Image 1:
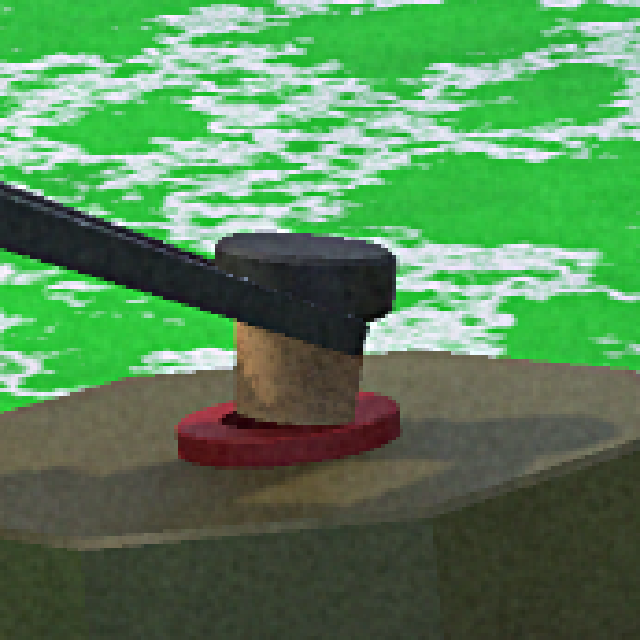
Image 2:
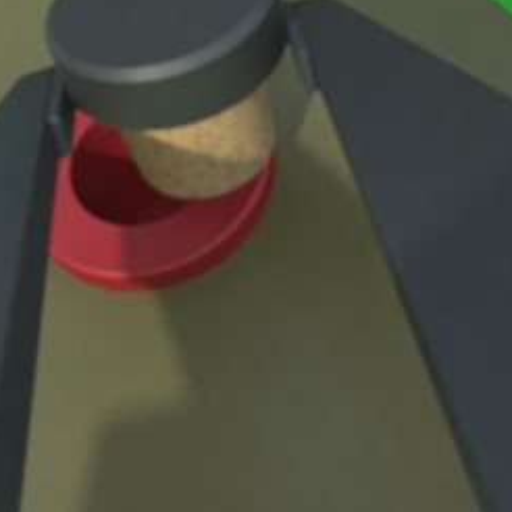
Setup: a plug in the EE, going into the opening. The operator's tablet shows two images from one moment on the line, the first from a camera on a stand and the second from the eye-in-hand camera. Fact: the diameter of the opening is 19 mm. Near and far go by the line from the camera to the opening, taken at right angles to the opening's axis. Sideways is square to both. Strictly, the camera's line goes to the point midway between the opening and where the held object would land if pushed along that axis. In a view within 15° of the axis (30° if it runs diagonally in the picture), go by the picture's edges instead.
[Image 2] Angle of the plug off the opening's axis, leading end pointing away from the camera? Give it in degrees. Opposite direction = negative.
-9

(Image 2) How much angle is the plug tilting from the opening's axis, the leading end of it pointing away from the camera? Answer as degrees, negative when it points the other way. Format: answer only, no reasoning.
-9
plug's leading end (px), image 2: [206, 144]
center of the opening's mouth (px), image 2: [142, 158]
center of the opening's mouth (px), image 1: [286, 414]
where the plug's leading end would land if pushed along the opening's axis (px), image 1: [295, 425]
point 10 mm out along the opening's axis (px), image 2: [118, 111]

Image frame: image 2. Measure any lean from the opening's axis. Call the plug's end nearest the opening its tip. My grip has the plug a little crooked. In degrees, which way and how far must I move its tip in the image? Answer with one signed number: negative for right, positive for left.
-4°

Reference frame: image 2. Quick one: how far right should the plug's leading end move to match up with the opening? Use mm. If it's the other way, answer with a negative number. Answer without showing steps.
-7.6
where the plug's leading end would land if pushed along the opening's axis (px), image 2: [209, 152]
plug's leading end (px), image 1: [294, 413]
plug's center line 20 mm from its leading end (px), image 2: [164, 18]
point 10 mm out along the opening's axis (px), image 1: [279, 344]
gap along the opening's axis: 1.6 mm
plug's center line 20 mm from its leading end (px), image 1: [304, 271]

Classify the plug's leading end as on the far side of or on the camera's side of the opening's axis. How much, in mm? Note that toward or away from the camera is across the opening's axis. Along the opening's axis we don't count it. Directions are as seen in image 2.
camera's side, 3.6 mm

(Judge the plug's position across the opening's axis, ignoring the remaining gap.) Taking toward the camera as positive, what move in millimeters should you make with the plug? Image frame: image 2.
-3.6 mm
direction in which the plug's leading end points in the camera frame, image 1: [-0.07, 1.00, 0.01]

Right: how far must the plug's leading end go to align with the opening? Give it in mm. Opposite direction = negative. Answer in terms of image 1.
-1.1

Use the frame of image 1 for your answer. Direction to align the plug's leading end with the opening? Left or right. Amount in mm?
left, 1.1 mm
